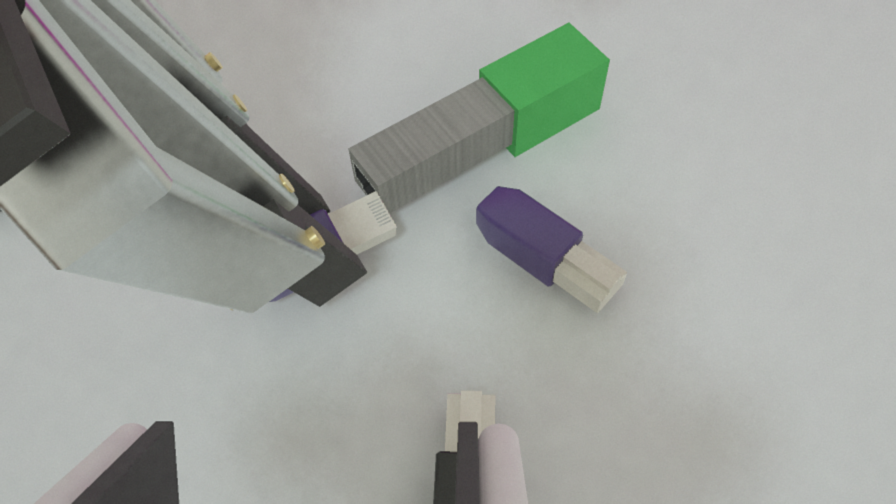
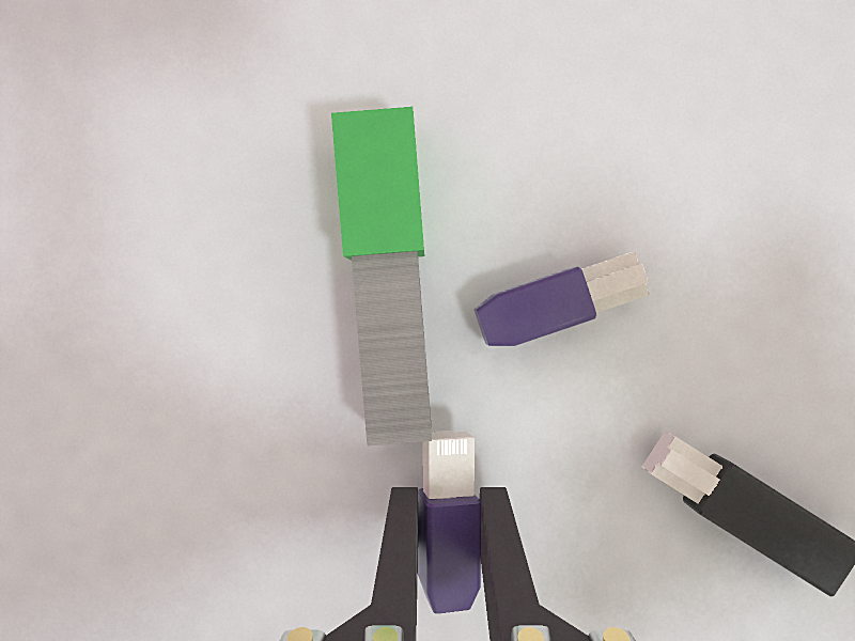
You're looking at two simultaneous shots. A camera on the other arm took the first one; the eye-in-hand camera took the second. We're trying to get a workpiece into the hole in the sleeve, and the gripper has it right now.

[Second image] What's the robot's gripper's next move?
Swing the workpiece's rear end 4° to the right, pivoting on its tip. Roll it 13° anticlockwise, as seen from its rear end. Move the workpiece 11.9 mm to the left. Then guide it straight in.
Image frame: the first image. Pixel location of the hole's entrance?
(365, 183)
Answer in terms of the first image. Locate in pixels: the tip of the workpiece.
(386, 213)
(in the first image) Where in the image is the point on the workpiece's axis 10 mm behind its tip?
(353, 229)
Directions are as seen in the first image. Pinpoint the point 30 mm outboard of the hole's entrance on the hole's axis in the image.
(270, 235)
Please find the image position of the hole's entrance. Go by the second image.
(400, 436)
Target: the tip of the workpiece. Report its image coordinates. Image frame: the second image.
(448, 435)
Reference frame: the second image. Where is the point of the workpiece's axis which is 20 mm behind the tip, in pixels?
(448, 513)
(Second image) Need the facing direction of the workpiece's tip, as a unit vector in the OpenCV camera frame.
[0.00, -1.00, -0.04]
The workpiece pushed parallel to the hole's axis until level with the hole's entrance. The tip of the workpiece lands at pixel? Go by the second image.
(448, 432)
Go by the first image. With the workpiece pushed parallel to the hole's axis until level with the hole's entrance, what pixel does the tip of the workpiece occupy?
(388, 212)
